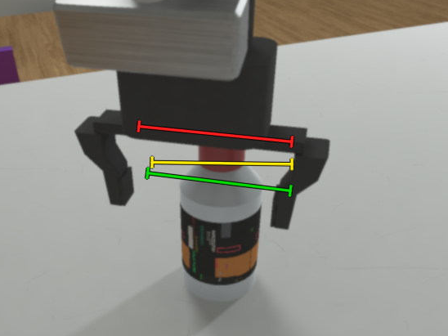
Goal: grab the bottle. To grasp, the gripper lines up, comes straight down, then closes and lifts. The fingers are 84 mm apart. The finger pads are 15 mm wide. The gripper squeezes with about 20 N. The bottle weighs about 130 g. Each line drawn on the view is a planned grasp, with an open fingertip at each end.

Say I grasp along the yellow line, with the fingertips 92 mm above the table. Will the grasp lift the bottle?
Yes.
